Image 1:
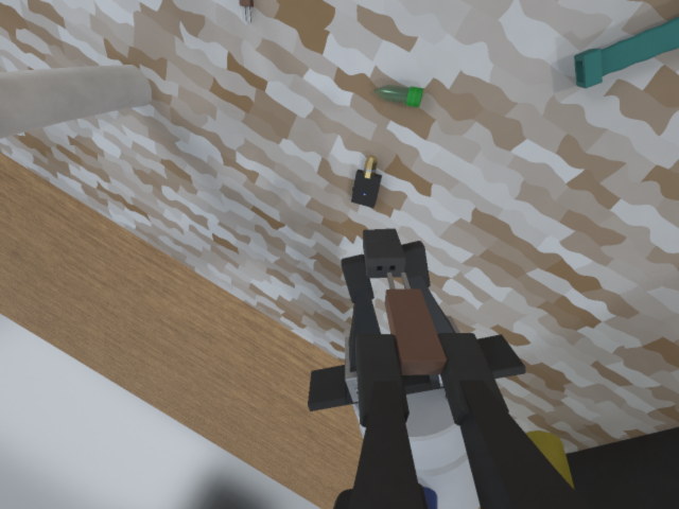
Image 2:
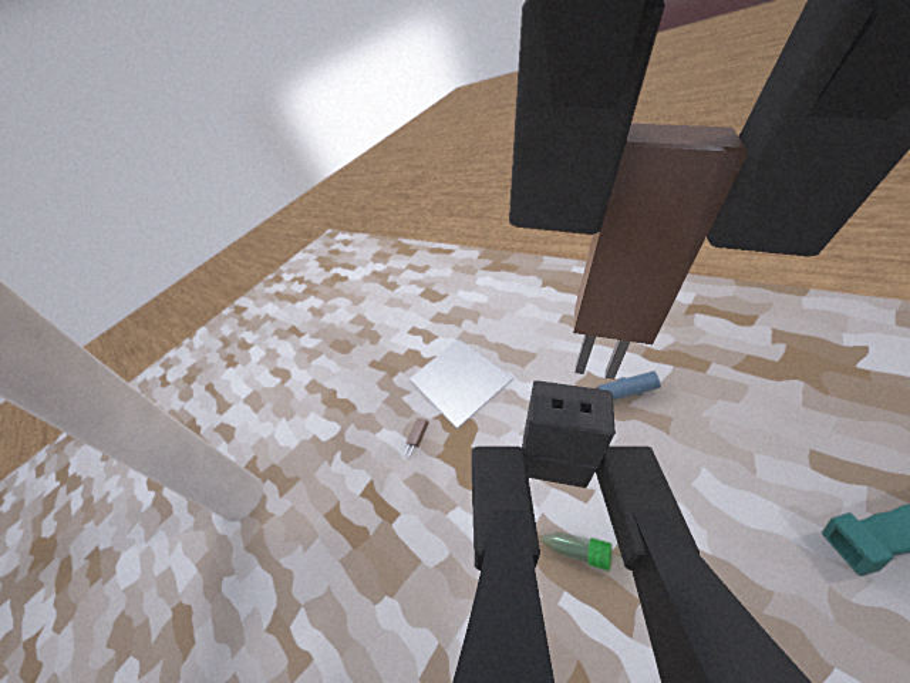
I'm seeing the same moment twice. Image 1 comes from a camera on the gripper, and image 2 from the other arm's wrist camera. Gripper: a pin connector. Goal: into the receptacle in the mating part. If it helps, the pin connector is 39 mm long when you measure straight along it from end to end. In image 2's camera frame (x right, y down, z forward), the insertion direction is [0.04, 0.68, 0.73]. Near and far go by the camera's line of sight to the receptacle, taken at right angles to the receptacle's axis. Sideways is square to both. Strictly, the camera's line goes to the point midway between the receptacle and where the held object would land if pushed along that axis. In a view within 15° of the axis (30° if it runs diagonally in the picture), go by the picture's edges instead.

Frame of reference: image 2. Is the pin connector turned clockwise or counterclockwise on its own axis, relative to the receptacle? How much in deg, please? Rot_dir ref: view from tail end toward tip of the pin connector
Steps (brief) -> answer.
Across its tip, its midline runs from (574, 369) to (614, 376)
Matched to the receptacle, that would run from (574, 370) to (614, 375)
So it's rolled about 2° clockwise
=> Clockwise, 2 degrees
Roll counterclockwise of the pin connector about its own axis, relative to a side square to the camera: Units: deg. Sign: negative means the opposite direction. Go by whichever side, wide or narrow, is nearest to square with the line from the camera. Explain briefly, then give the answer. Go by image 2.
Across its tip, its midline runs from (574, 369) to (614, 376)
Square to the camera, that would run from (575, 366) to (613, 379)
So it's rolled about 14° counterclockwise
=> +14
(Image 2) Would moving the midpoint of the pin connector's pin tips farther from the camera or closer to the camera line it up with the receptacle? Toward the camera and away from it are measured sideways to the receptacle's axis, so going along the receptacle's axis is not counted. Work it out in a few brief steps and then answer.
Image 2: tip at (594, 372), receptacle at (572, 404)
Image 1: tip at (396, 274), receptacle at (386, 268)
Let g be the gap along the axis, d the offset away from image 2's camera, and s the offset to the right in image 2
s ≈ 1.8 mm
In image 2 it looks 6.5 mm out along the axis: 0.59 g + 0.81 d - 0.02 s = 6.5
In image 1 it looks 2.8 mm out along the axis: 0.61 g - 0.7 d + 0.37 s = 2.8
Solving: g = 6.9 mm, d = 3.0 mm
=> Closer
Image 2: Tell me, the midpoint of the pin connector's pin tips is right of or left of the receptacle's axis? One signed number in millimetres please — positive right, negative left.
+1.8
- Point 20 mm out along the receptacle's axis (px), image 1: (394, 304)
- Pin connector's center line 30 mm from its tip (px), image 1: (414, 340)
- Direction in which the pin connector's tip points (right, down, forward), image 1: [-0.01, -0.55, 0.83]
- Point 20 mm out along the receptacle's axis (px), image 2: (597, 328)
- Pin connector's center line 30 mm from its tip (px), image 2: (651, 214)
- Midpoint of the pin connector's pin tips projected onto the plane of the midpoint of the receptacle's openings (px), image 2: (585, 396)
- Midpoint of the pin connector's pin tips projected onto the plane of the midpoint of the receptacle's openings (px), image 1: (393, 263)
